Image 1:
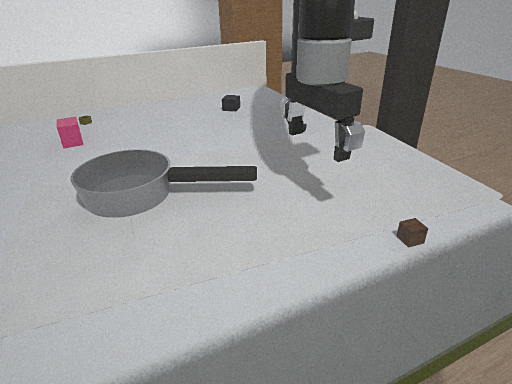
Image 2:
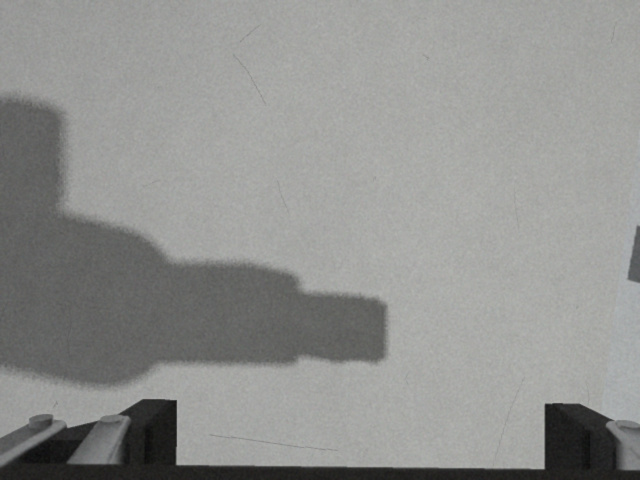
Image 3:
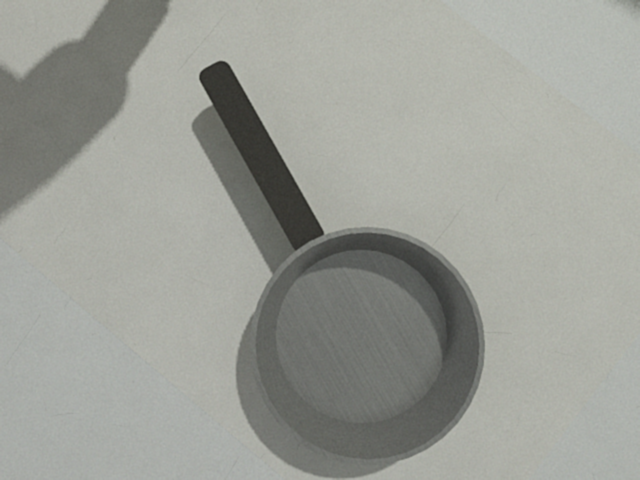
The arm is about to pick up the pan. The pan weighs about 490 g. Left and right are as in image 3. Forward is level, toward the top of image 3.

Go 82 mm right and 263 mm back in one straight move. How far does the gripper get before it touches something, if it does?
All the way
